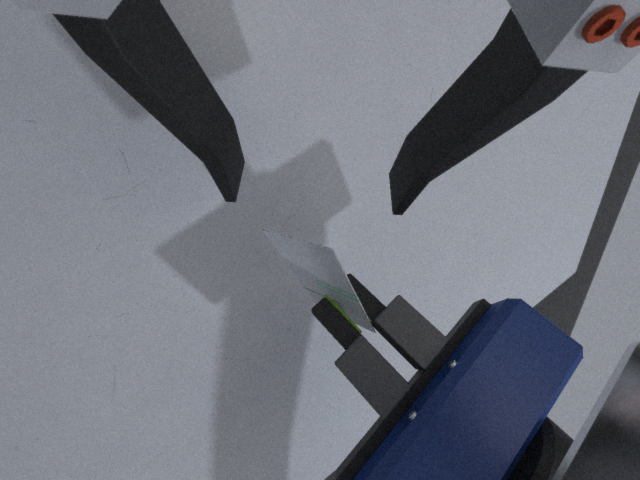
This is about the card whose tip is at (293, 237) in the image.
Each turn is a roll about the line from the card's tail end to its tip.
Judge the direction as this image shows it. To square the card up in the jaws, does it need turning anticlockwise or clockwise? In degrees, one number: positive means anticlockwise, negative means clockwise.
-14.3

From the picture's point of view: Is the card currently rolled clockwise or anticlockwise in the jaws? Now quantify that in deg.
anticlockwise, 14.3 deg

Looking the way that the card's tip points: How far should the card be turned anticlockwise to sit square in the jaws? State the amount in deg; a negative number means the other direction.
14.3

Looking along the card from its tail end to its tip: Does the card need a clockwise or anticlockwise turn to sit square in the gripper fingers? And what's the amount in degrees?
anticlockwise, 14.3 deg
